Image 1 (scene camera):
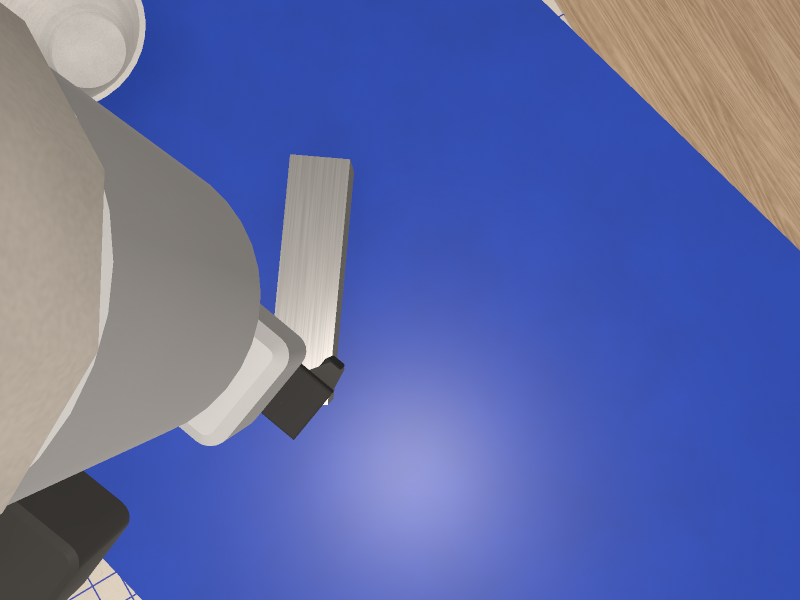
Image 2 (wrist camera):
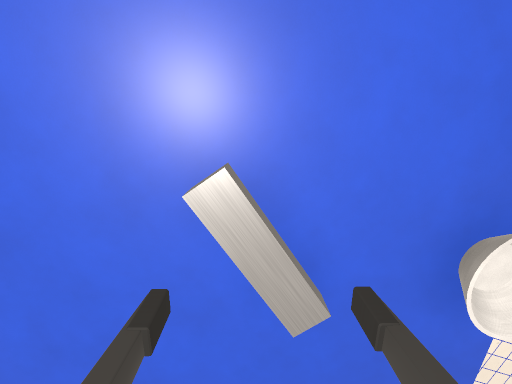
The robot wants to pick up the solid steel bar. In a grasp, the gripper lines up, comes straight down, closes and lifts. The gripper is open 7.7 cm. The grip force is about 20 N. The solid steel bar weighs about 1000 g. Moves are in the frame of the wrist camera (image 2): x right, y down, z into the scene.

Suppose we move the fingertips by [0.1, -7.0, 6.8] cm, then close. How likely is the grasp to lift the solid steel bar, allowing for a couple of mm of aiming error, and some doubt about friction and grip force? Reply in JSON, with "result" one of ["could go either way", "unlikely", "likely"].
{"result": "unlikely"}

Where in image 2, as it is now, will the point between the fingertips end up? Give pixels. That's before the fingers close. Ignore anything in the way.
[261, 158]

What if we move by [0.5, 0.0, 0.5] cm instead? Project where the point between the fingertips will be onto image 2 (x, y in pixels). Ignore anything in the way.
[273, 293]

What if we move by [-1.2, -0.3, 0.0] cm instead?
[234, 291]

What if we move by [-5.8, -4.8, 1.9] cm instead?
[145, 186]

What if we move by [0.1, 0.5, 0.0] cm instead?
[265, 310]

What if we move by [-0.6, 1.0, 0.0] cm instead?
[247, 322]

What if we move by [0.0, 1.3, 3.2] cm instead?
[260, 295]
